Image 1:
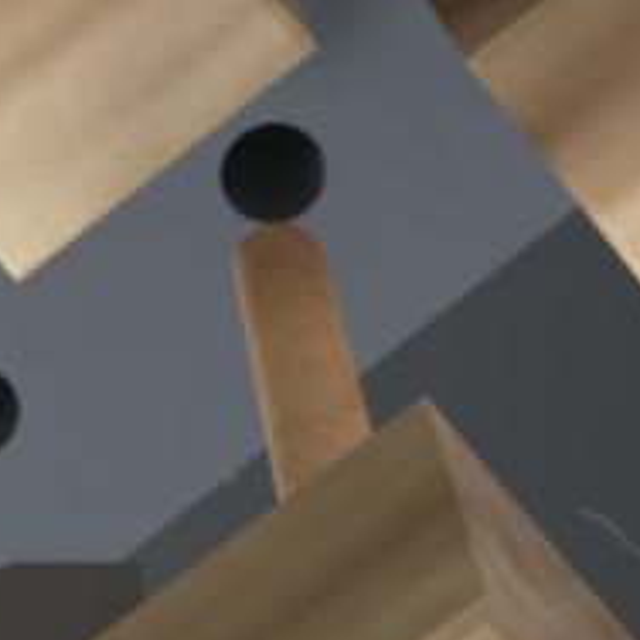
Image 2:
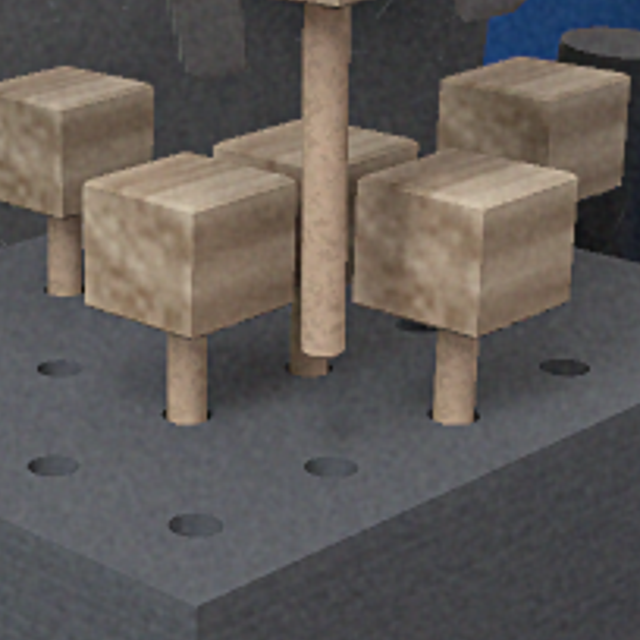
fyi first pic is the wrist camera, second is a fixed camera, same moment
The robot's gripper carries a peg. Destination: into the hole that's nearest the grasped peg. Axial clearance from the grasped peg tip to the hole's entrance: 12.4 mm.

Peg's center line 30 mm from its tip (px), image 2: x=326, y=56
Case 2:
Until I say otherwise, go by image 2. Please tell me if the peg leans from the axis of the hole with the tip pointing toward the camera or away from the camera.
Away
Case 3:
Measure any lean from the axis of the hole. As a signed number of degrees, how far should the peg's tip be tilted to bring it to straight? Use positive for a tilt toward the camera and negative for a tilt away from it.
+2°
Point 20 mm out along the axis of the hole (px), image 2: x=338, y=279
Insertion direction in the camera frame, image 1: [-0.16, -0.29, 0.94]
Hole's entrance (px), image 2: x=331, y=467
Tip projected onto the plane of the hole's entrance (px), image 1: x=248, y=173
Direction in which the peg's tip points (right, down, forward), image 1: [-0.13, -0.33, 0.94]
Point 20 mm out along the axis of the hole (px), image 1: x=327, y=321
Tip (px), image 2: x=322, y=352
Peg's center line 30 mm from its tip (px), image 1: x=353, y=579
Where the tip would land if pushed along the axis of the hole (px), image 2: x=318, y=467
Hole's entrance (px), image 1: x=273, y=173
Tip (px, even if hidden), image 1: x=278, y=261
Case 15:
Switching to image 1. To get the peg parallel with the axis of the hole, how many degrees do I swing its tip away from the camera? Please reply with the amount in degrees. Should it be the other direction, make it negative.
1
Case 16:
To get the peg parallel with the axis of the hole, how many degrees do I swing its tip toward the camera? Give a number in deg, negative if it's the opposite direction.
-1
